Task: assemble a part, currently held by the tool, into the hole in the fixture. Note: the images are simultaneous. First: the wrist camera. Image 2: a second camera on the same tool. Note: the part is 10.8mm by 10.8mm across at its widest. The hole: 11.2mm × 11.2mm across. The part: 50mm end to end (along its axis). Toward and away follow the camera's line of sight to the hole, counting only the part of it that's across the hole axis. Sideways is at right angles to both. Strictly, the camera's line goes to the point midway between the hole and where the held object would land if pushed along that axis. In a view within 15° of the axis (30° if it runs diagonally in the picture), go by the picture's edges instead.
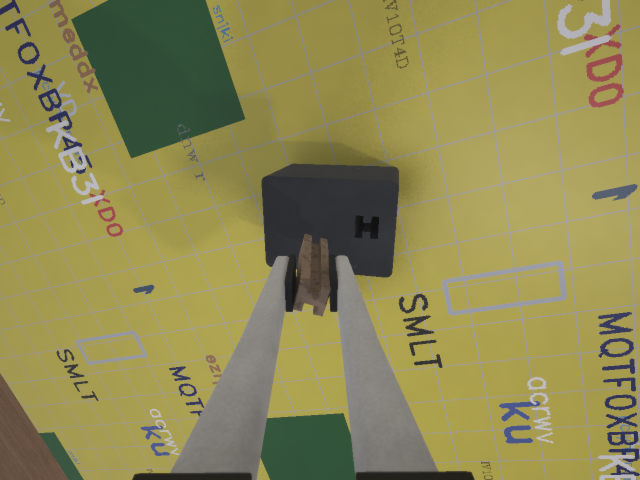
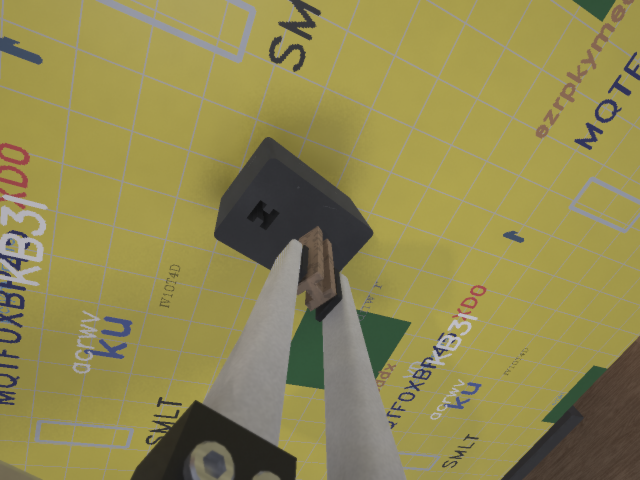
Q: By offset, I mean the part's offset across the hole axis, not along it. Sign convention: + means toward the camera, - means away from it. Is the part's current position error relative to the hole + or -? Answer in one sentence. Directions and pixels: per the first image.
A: The error is -.
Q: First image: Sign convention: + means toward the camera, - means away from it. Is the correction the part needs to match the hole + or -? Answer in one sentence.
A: The correction is +.
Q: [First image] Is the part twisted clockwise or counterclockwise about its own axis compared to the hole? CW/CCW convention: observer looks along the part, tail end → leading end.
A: Clockwise
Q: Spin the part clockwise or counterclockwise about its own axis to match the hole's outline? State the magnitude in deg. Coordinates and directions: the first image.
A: 16° counterclockwise
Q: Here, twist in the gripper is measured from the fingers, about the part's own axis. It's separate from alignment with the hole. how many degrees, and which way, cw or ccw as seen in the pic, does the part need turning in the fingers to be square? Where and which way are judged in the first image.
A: 16° ccw
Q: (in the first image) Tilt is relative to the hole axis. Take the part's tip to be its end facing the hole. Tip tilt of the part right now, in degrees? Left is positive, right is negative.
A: +11°
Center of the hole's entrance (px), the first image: (366,227)
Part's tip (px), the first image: (313,246)
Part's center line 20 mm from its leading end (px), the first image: (312,264)
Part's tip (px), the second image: (315,241)
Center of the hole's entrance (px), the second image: (263,215)
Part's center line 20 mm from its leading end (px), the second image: (314,257)
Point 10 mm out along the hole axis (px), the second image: (263,224)
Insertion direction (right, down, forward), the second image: [-0.17, -0.46, 0.87]
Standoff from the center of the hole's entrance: 12.0 mm
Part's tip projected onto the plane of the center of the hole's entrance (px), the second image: (311,229)
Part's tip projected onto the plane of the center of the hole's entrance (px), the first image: (318,238)
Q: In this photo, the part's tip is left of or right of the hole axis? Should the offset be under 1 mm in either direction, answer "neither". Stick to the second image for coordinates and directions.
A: Right
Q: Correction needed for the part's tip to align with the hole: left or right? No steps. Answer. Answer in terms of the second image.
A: Left
